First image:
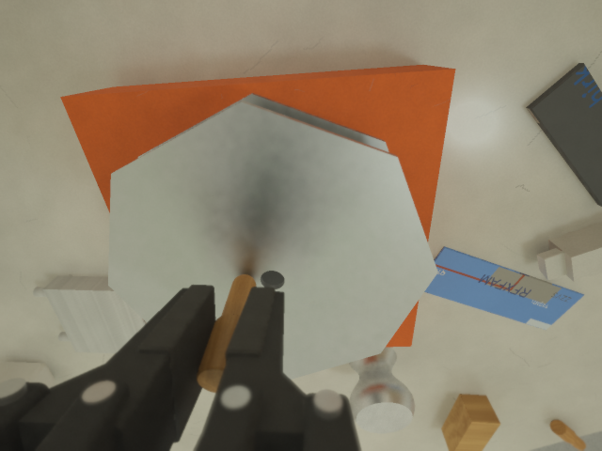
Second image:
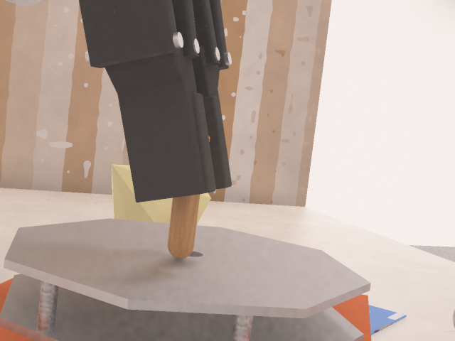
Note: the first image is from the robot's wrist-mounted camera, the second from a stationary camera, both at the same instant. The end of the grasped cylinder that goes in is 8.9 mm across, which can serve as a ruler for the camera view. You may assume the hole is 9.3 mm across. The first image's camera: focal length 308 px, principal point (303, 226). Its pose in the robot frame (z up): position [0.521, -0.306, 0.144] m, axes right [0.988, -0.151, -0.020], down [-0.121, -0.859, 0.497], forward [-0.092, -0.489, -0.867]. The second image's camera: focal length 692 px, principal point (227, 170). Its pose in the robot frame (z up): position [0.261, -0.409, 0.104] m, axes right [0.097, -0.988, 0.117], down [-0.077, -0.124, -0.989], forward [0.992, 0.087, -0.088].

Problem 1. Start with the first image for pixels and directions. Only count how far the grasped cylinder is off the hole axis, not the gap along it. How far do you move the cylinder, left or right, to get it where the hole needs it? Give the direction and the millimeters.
9.8 mm right
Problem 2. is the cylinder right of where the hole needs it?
no
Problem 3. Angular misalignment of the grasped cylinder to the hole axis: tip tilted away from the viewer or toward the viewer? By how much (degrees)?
0.0 degrees
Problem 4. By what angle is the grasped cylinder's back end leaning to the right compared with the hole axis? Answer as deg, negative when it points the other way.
0.0
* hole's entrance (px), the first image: (272, 280)
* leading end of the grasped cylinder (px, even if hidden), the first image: (246, 278)
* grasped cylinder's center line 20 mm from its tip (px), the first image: (234, 319)
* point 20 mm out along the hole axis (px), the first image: (265, 320)
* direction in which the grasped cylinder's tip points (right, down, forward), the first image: [0.02, -0.50, 0.87]
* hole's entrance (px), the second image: (189, 253)
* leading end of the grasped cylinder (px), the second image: (179, 258)
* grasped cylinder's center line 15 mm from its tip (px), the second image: (184, 213)
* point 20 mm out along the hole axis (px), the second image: (196, 196)
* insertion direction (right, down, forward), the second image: [-0.12, 0.99, 0.09]
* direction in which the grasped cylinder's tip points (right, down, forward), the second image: [-0.12, 0.99, 0.09]
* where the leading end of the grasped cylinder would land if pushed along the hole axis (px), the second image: (179, 258)
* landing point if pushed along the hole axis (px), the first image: (246, 278)
